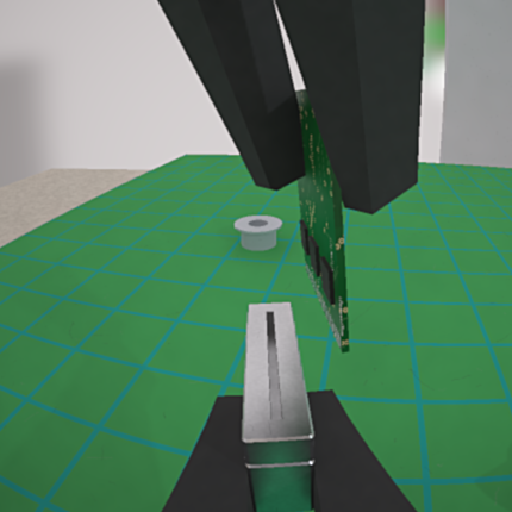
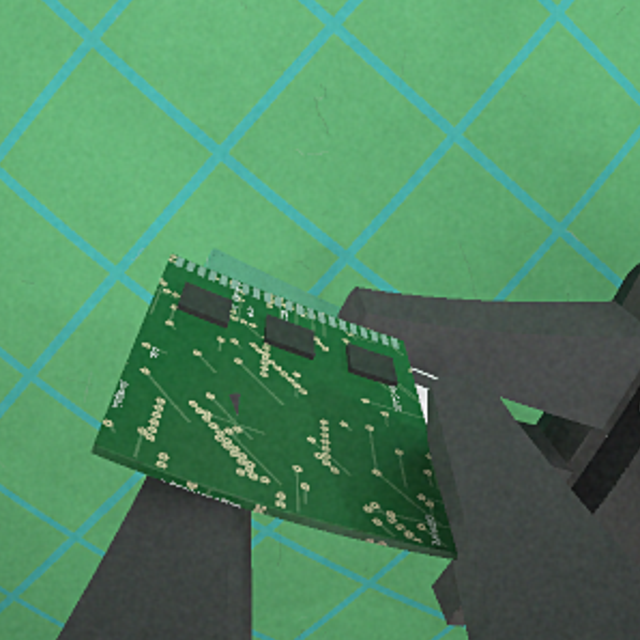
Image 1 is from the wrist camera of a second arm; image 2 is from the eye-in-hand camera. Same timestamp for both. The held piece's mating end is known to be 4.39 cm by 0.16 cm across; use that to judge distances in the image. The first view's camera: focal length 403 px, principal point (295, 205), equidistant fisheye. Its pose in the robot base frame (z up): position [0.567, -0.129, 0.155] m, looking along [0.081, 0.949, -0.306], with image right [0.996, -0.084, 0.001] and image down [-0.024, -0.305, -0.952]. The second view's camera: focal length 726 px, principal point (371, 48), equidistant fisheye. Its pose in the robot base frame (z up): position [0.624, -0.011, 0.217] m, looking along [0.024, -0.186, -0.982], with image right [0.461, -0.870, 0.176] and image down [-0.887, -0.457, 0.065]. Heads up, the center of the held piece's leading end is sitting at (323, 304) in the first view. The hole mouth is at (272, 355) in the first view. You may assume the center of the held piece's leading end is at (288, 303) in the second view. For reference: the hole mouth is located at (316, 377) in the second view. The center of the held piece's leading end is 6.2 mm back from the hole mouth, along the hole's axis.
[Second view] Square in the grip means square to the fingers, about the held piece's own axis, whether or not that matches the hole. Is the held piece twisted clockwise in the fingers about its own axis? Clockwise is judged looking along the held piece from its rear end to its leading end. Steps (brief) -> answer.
Across its leading end, its midline runs from (171, 257) to (400, 343)
Square in the fingers, that would run from (166, 308) to (411, 294)
So it's rolled about 27° clockwise
=> yes
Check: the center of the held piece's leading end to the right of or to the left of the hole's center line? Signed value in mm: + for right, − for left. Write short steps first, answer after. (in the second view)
Leading end at (288, 303), hole at (316, 377)
Gap along the axis ≈ 6.2 mm
Pushed straight in, it lands at (288, 291)
Its miss has a component of 27.1 px left
Scale that way ≈ 5.39 px/mm
Offset = 27.1 / 5.39 = 5.0 mm
=> -5.0
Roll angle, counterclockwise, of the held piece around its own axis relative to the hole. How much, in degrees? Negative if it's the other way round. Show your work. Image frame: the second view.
Across its leading end, its midline runs from (171, 257) to (400, 343)
Matched to the hole, that would run from (174, 250) to (396, 349)
So it's rolled about 4° counterclockwise
=> +4
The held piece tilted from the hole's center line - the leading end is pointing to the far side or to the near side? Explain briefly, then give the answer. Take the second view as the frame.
If it were straight, the held piece would be seen about 23° from end-on
It's seen about 27° from end-on
Its rear end leans 27 - 23 = 4° to the far side, so its leading end points to the near side
=> near side
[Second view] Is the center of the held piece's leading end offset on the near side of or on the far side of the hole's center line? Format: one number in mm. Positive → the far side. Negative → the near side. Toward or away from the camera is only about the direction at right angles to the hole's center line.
-18.0
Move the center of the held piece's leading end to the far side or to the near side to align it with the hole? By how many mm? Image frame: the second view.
18.0 mm to the far side
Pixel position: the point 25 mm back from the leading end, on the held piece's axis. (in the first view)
(316, 211)
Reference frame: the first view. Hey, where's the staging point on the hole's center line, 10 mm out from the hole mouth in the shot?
(270, 318)
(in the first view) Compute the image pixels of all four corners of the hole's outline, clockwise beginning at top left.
(266, 311), (273, 311), (282, 419), (270, 419)
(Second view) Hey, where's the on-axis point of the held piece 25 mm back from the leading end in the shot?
(286, 381)
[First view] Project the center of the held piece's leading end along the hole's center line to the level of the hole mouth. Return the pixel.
(323, 325)
